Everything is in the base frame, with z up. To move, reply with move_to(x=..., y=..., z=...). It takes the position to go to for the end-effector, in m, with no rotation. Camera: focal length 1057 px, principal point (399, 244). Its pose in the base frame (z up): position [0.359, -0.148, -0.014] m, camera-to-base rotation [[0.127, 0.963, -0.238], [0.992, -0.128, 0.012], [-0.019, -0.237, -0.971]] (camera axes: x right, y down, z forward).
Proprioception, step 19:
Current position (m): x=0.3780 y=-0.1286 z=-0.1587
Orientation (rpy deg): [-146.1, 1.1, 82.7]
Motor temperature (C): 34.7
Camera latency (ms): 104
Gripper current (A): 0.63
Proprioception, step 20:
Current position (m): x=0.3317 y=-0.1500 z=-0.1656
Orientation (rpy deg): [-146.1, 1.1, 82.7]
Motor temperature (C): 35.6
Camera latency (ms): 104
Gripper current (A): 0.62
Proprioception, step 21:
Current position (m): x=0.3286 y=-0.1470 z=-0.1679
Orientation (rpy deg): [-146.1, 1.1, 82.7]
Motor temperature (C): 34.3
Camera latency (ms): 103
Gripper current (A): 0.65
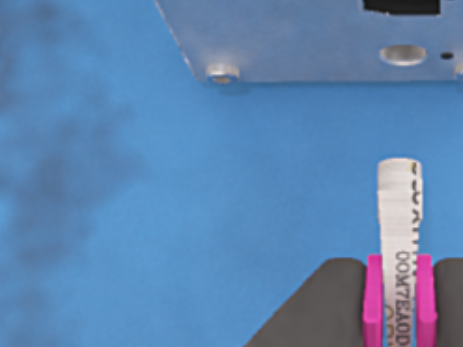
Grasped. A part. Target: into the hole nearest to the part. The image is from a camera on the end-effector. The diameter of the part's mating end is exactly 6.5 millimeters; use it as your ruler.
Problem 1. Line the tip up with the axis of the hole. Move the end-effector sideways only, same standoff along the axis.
move_to(x=0.3287, y=-0.1464, z=-0.1712)
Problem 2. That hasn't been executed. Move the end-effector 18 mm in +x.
move_to(x=0.3466, y=-0.1470, z=-0.1679)
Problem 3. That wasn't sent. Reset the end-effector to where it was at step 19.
move_to(x=0.3780, y=-0.1286, z=-0.1587)
